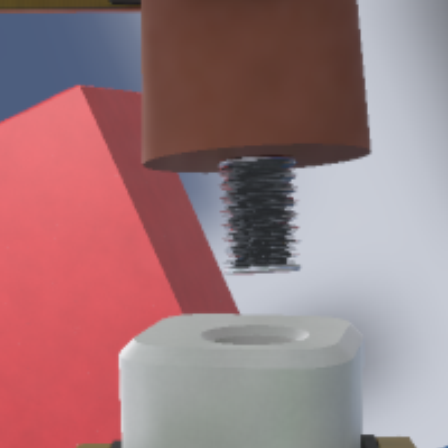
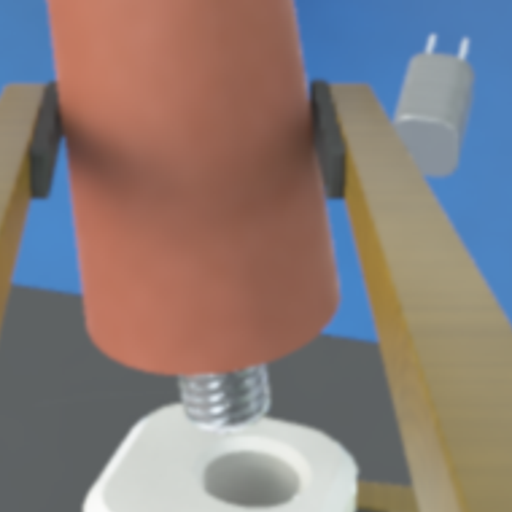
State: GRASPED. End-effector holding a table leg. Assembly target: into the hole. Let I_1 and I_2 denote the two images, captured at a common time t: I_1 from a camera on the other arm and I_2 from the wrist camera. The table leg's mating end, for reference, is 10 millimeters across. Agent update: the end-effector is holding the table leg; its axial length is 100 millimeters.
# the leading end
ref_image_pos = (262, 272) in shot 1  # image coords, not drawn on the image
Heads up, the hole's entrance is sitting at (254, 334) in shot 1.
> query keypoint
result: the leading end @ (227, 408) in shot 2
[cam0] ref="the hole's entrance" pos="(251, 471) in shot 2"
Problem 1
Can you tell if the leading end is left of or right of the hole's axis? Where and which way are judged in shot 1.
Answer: right
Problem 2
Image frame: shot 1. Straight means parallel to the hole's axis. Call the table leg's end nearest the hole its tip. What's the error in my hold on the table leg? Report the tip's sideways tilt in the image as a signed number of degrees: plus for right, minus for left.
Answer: 3°
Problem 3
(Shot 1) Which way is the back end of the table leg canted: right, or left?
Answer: It's canted left.
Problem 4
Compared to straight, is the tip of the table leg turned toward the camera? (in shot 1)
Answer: Yes
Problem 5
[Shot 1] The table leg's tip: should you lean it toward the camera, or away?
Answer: away
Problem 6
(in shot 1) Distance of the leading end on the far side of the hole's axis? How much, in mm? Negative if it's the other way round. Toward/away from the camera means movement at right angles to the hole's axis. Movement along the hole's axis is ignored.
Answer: 3.2
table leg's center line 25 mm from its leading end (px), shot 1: (252, 67)
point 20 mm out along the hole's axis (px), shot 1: (253, 169)
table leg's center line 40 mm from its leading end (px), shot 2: (181, 84)
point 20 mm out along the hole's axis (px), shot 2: (259, 316)
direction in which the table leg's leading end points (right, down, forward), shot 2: [0.14, 0.93, 0.35]
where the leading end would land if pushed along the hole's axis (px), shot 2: (225, 462)
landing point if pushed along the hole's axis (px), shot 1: (263, 329)
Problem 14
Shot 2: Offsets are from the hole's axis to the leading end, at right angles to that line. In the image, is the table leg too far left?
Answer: Yes
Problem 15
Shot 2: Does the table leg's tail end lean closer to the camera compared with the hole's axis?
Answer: yes
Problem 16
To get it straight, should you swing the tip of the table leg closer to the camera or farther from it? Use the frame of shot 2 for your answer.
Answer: closer
